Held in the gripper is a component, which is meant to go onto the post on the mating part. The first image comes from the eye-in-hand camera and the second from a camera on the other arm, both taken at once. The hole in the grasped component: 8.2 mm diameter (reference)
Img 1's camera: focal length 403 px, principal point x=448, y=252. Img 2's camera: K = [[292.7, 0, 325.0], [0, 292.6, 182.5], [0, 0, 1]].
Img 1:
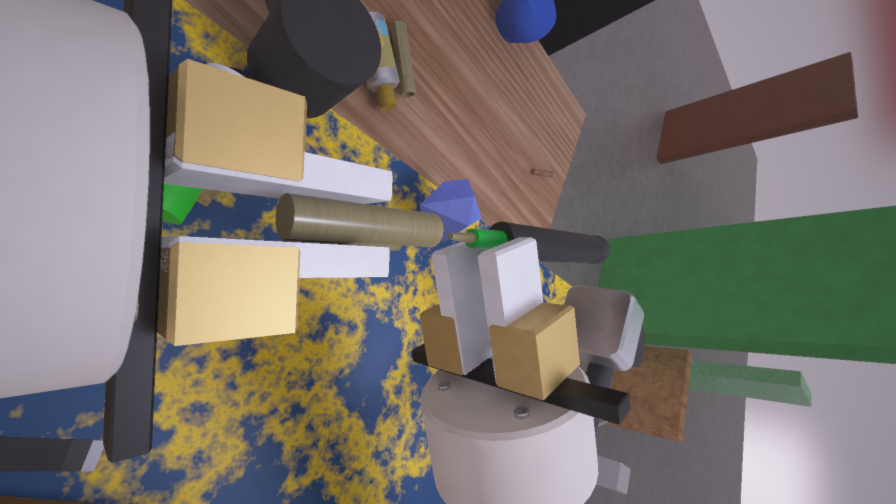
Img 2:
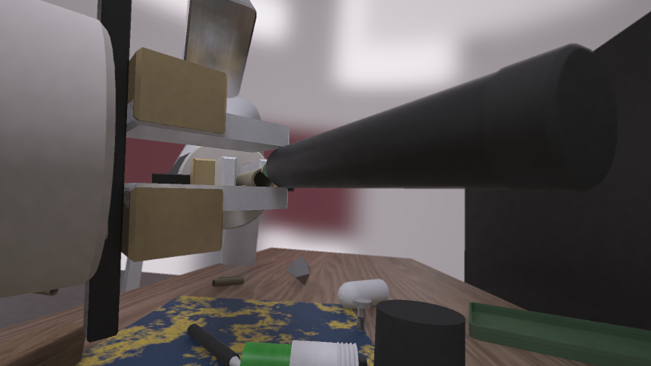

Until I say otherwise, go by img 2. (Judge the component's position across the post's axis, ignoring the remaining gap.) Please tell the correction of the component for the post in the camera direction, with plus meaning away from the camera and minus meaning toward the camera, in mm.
-0.9 mm
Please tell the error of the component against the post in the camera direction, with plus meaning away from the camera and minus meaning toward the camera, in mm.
+0.9 mm
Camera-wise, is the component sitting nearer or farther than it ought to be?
farther
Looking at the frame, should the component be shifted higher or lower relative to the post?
Higher
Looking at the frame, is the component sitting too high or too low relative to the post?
Too low
